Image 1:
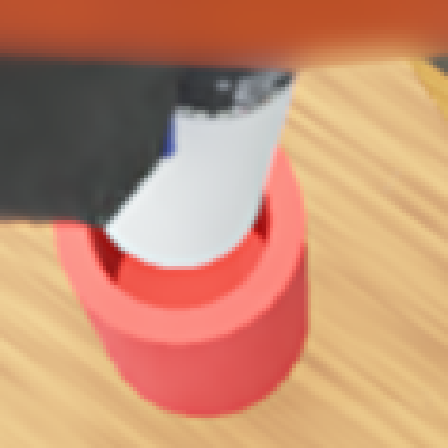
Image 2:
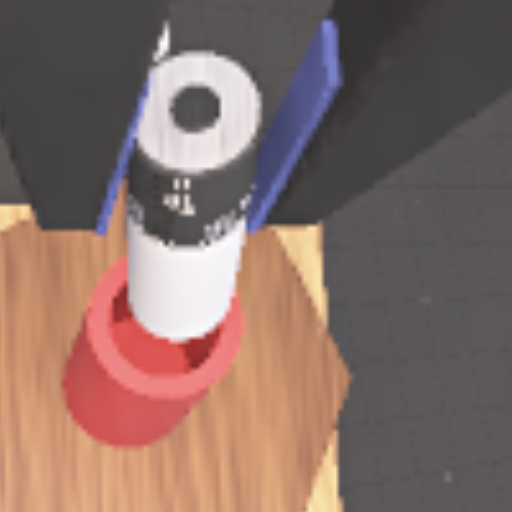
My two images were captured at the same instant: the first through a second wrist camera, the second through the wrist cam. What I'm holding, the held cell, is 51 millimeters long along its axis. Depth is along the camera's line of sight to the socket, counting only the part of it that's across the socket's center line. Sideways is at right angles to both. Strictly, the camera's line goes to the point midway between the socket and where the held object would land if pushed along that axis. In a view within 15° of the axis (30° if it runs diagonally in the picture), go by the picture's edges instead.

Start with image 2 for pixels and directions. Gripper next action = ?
Swing the held cell's tail end 9° right, pivoting on its tip. Then guide it straight in.
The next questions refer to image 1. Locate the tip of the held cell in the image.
(176, 188)
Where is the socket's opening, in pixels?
(178, 219)
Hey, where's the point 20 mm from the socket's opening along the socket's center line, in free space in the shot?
(160, 154)
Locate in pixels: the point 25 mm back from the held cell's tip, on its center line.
(199, 67)
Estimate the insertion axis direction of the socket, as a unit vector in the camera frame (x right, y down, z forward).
[0.04, 0.26, 0.96]
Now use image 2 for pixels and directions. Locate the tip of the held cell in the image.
(179, 291)
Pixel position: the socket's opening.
(165, 321)
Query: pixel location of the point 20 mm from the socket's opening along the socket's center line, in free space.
(192, 278)
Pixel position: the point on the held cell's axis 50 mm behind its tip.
(195, 111)
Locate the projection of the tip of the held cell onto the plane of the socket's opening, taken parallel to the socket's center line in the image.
(165, 316)
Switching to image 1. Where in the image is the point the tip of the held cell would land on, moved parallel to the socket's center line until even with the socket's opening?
(186, 224)
